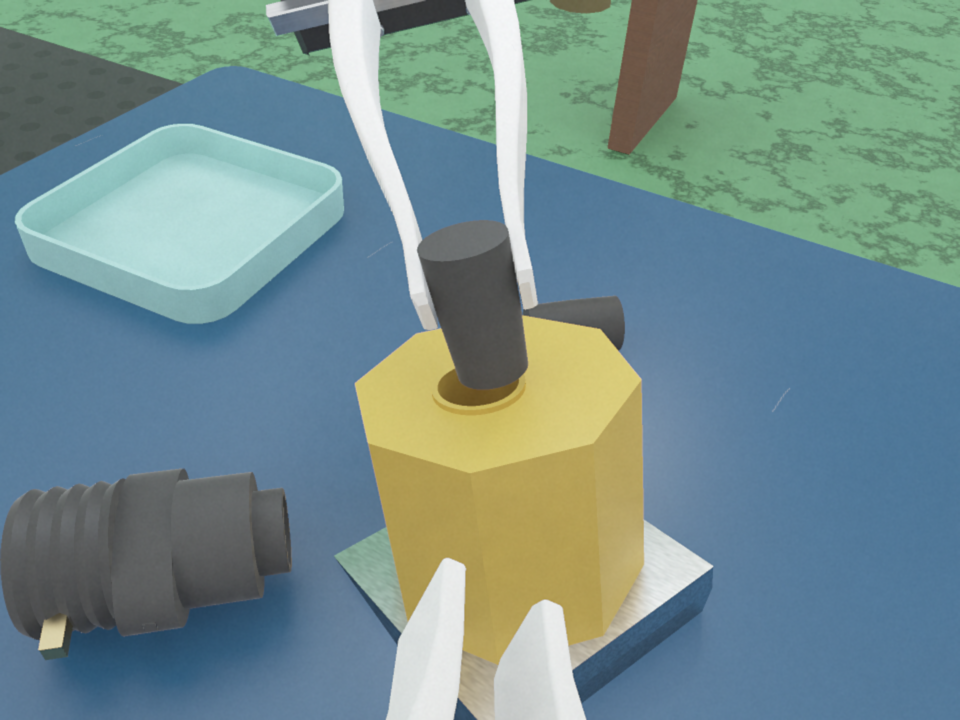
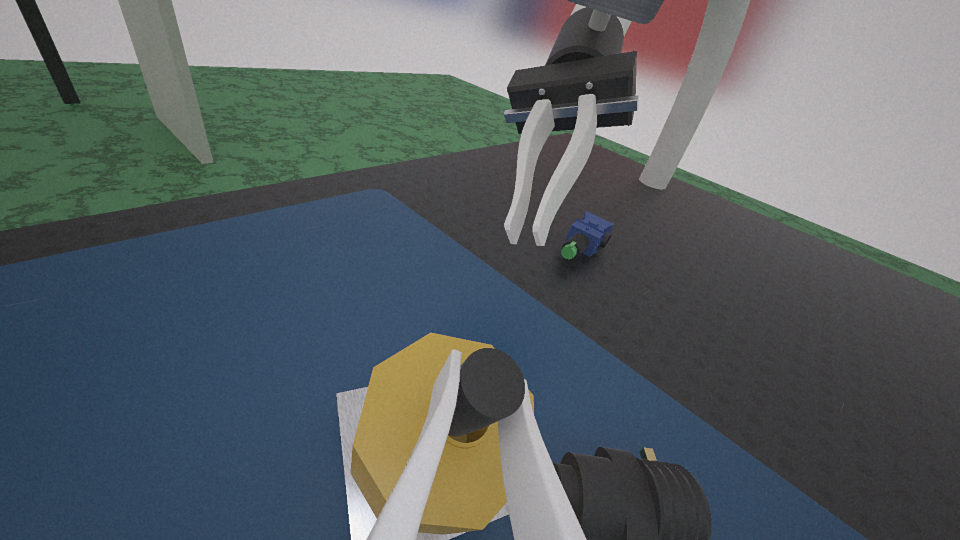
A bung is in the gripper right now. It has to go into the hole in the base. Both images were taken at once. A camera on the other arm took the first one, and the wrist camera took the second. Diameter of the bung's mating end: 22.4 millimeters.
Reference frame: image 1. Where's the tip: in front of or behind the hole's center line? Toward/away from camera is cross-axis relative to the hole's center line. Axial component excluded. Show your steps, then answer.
Image 1: tip at (493, 369), hole at (478, 383)
Image 2: tip at (455, 411), hole at (465, 414)
Let g be the gap along the axis, d the offset away from image 1's camera, and s the offset to the right in image 1
s ≈ 4.6 mm
In image 1 it looks 3.3 mm out along the axis: 0.85 g + 0.53 d - 0.01 s = 3.3
In image 2 it looks -1.8 mm out along the axis: 0.36 g - 0.83 d - 0.42 s = -1.8
Solving: g = 3.2 mm, d = 1.2 mm
So: behind
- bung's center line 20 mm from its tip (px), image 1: (478, 305)
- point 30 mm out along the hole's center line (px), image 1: (465, 285)
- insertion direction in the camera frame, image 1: [0.11, 0.86, 0.50]
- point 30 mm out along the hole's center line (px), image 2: (486, 390)
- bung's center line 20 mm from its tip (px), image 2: (473, 397)
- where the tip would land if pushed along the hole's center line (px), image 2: (454, 413)
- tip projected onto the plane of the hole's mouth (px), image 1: (494, 378)

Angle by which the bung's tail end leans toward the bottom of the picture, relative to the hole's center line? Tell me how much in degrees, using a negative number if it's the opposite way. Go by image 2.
1

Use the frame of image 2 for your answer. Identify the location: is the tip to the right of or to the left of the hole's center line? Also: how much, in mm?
left, 4.8 mm

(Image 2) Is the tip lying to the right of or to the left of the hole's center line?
left
